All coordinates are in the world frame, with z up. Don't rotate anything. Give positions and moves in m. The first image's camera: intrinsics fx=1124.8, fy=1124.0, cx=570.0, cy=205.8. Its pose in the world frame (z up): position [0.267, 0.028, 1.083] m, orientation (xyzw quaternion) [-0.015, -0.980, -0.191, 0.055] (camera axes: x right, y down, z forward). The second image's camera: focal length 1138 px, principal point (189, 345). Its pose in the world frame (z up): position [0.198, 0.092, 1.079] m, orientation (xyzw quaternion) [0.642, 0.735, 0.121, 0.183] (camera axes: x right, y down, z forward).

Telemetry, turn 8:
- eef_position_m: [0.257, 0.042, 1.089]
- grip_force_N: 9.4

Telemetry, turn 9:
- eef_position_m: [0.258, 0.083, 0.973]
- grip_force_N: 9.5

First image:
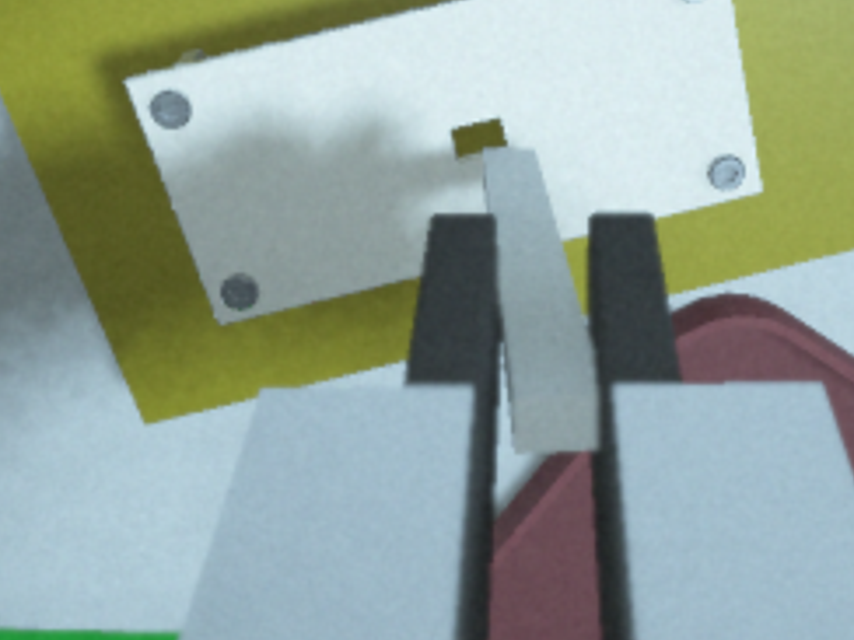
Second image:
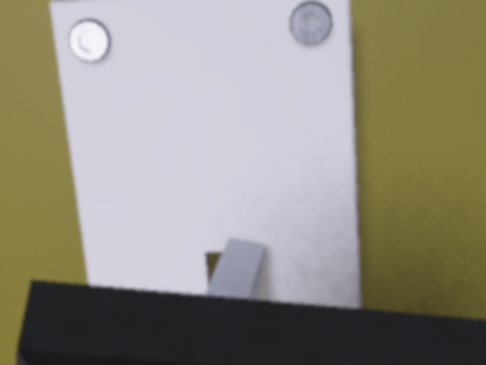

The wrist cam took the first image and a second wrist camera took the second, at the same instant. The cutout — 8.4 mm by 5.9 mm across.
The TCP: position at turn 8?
[0.257, 0.042, 1.089]

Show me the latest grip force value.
9.5 N

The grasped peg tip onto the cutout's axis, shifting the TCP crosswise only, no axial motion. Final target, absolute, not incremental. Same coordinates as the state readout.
[0.262, 0.080, 0.973]

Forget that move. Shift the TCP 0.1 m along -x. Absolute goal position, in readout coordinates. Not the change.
[0.158, 0.083, 0.973]
